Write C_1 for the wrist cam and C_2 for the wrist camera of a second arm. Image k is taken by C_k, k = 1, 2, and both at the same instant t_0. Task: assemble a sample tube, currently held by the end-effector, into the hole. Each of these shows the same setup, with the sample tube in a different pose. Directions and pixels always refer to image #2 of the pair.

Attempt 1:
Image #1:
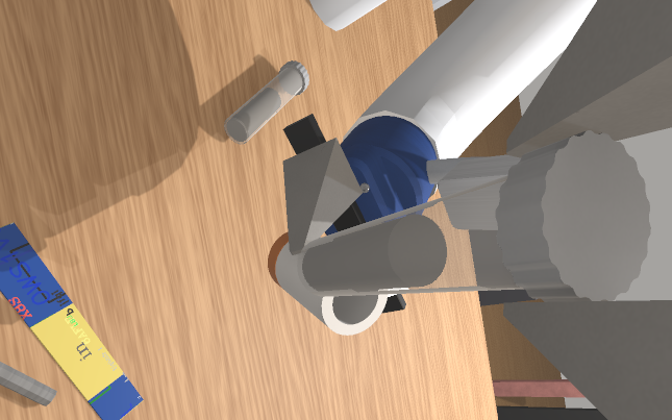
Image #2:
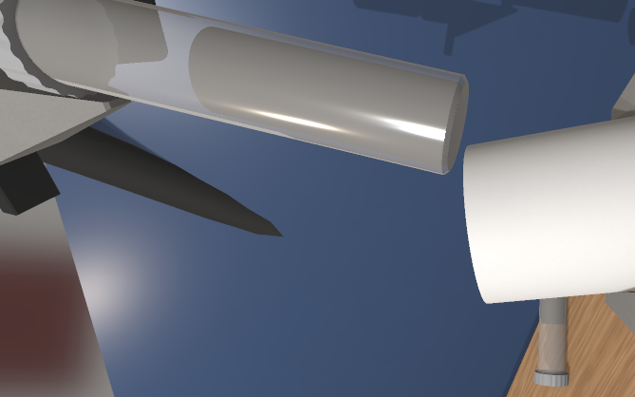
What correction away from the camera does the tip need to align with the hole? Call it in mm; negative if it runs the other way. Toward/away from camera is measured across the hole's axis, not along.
-13.4

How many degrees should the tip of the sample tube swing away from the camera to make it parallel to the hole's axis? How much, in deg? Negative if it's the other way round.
-3

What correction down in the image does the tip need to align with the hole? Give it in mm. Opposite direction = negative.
21.4

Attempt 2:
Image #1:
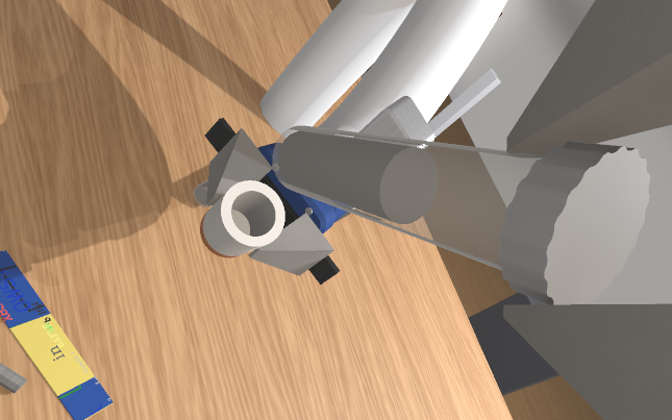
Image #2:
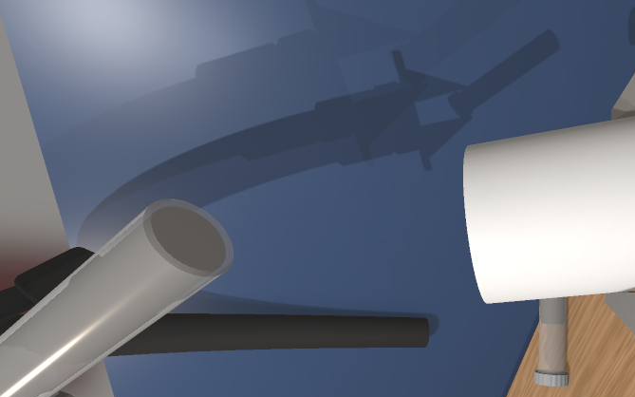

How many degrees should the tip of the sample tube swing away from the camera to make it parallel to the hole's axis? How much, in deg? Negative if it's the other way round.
4

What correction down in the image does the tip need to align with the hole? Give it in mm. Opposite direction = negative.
6.8

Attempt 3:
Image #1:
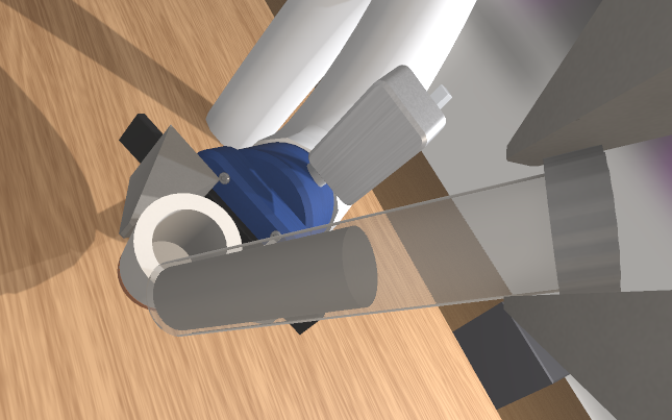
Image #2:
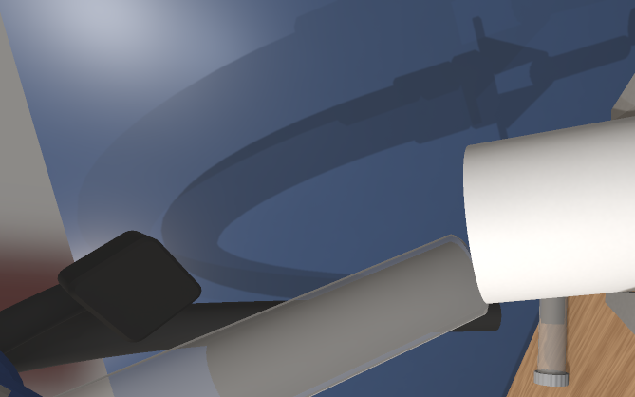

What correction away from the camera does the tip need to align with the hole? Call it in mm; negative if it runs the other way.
-15.1

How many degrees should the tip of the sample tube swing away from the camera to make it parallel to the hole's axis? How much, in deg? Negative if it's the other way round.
-28

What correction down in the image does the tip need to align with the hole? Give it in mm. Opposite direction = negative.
-10.4

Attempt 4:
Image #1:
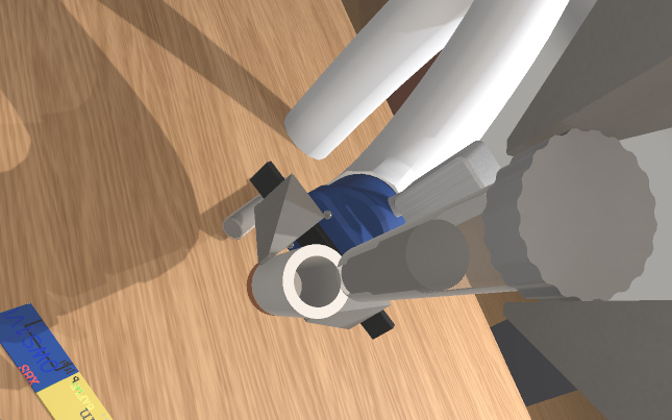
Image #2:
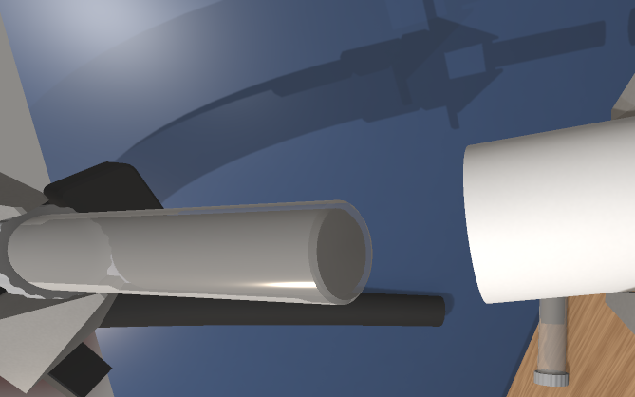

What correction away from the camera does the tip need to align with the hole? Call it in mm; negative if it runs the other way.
6.8

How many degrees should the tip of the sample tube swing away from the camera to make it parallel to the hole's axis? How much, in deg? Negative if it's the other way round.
8

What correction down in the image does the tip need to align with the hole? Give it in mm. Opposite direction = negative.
-2.0

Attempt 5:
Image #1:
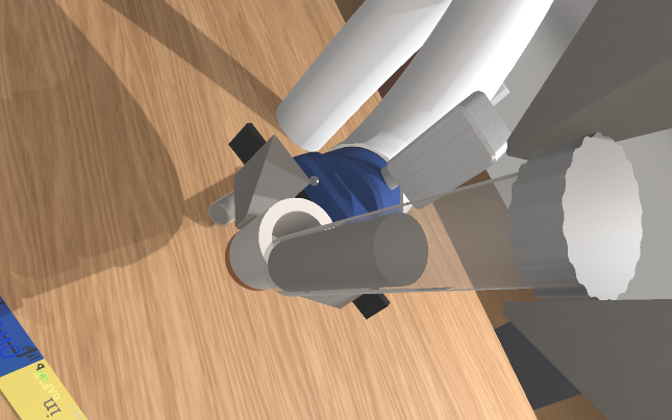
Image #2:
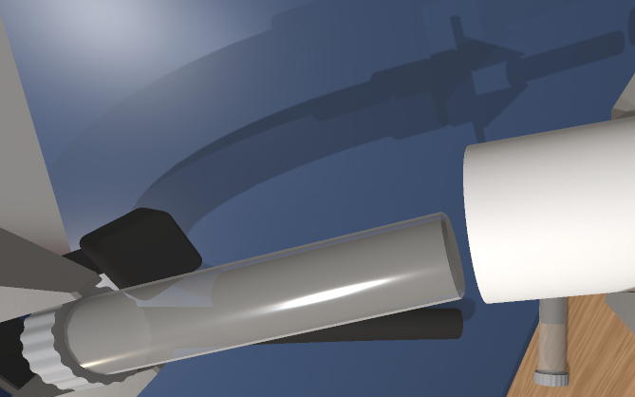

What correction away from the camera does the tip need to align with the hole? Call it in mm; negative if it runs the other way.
-12.5

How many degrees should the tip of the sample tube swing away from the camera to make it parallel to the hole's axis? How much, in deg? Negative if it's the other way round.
-7

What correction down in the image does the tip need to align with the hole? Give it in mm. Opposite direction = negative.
-5.7
